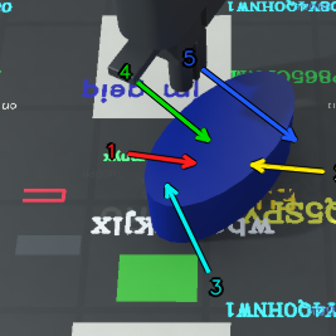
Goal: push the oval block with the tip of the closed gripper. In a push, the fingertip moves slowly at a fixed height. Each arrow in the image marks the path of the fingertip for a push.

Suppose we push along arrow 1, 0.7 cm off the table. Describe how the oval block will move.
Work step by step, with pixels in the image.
The push goes from (129, 153) to (193, 162).
In the image, it goes mostly right.
The center of mass is at (221, 156). Projected to the push's height, it's at (222, 167).
The push's line passes through the center of mass.
Pushing right, through the center of mass, slides it with almost no turn.
Answer: It slides along with almost no turn.
